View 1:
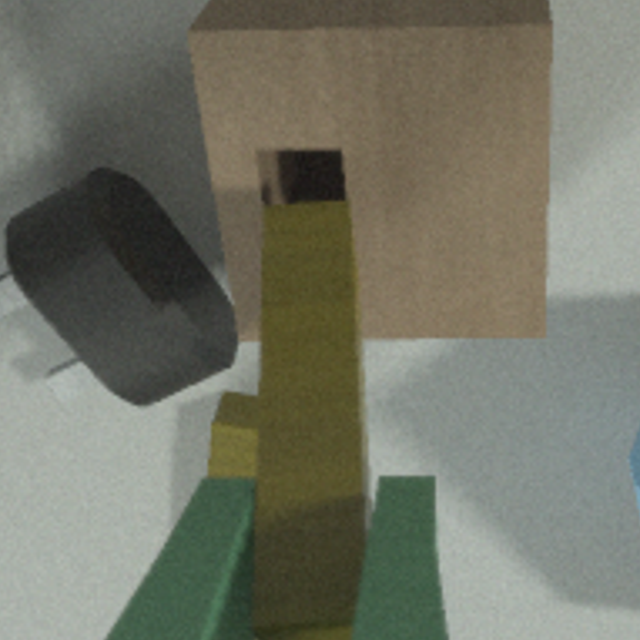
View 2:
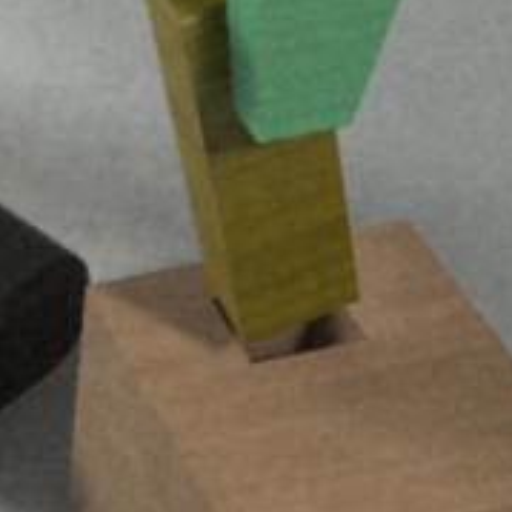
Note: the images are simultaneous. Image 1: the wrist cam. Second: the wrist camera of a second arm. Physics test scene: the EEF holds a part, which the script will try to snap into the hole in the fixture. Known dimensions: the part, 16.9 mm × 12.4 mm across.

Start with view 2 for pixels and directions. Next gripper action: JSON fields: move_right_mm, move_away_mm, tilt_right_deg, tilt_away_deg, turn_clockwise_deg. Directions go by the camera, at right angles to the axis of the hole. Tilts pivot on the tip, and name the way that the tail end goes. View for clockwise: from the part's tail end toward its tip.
{"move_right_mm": 1.3, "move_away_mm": 3.3, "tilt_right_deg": 10, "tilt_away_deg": 14, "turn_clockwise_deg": 0}
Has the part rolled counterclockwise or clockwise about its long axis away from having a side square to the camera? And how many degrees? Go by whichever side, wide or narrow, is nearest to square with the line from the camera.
Counterclockwise, 18°
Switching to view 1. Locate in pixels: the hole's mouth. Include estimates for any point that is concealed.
[304, 203]
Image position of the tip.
[313, 243]
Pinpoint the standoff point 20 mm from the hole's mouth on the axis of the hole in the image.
[285, 264]
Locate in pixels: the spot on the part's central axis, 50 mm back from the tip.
[318, 526]
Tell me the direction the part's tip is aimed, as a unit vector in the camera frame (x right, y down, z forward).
[-0.10, -0.78, 0.61]
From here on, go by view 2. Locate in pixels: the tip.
[282, 291]
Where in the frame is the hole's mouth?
[288, 318]
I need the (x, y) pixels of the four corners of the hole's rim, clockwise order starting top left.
[210, 298], [323, 275], [367, 339], [251, 364]
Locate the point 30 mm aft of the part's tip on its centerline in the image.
[258, 158]
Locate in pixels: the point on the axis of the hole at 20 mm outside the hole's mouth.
[304, 212]
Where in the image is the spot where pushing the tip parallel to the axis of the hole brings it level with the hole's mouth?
[276, 333]
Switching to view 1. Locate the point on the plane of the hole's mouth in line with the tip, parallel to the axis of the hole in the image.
[320, 220]
